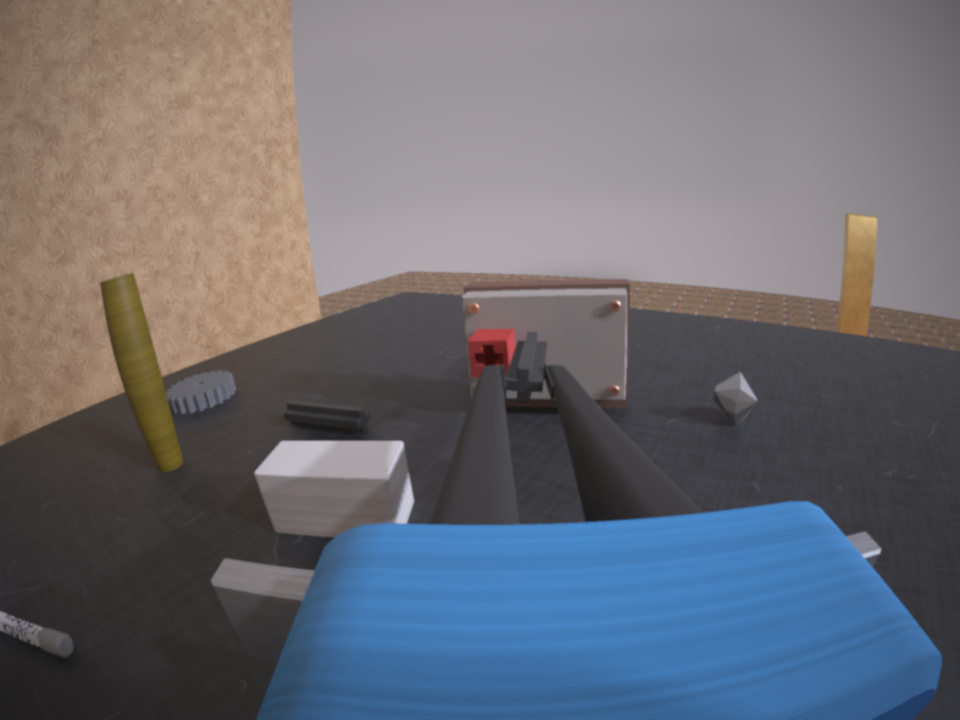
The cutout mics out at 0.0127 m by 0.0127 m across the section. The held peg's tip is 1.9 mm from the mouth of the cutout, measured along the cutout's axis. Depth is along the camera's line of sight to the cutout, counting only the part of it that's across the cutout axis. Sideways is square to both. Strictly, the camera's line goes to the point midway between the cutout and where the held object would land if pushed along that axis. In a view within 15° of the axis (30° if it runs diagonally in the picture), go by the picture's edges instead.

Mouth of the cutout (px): x=488, y=359
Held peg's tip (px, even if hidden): x=532, y=345
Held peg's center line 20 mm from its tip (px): x=529, y=359
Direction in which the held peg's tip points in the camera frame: [0.16, -0.29, 0.94]
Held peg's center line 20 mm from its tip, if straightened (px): x=525, y=362
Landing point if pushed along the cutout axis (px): x=532, y=344

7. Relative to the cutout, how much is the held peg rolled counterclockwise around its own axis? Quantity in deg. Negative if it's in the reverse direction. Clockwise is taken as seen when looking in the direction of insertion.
-4

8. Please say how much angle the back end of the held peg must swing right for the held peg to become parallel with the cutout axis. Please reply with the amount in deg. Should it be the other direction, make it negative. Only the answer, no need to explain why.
-2

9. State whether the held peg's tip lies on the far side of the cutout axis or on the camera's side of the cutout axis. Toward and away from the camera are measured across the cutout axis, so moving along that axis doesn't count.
Camera's side

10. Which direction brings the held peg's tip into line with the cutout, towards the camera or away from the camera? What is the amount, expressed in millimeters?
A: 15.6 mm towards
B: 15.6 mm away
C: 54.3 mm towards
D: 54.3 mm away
B
